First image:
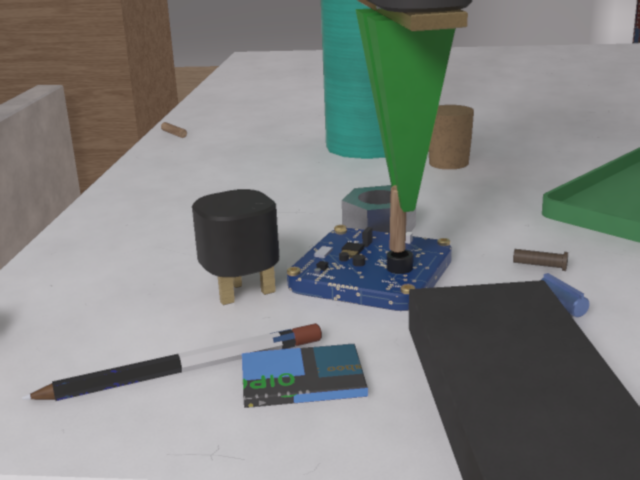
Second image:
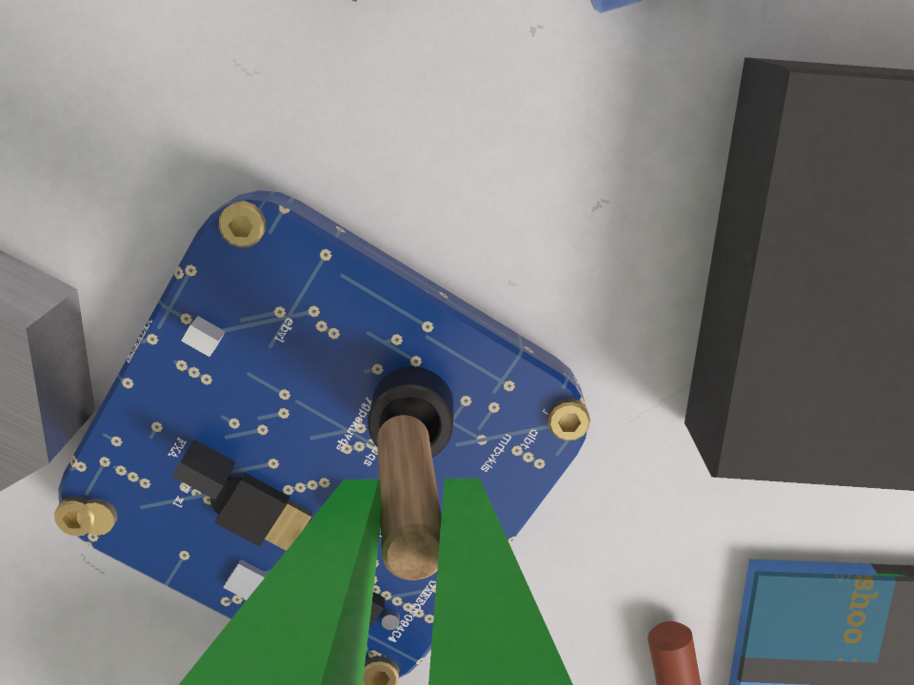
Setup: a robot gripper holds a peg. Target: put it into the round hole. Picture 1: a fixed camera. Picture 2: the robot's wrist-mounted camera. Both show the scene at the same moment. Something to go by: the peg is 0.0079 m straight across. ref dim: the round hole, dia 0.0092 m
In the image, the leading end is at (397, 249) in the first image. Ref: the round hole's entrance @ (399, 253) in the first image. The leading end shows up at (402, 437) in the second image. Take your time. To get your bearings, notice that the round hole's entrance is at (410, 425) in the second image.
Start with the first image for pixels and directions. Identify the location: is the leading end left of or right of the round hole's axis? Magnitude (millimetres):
1 mm left
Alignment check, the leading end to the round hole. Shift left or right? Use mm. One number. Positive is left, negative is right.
-1
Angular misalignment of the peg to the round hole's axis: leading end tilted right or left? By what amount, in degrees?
1 deg left
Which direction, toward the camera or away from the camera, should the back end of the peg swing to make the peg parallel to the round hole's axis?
Away
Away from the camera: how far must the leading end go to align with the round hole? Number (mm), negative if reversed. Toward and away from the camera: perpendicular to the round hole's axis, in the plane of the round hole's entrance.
-1
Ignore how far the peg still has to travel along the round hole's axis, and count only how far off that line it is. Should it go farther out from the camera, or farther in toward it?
Farther in toward the camera, 1 mm.
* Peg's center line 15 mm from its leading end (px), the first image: (398, 222)
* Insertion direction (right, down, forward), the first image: [0.04, 0.92, 0.39]
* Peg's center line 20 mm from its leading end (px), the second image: (409, 500)
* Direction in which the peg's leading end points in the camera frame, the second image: [-0.09, -0.34, 0.94]
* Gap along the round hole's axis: 2 mm
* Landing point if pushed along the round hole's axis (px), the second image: (403, 430)
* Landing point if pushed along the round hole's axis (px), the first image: (397, 253)
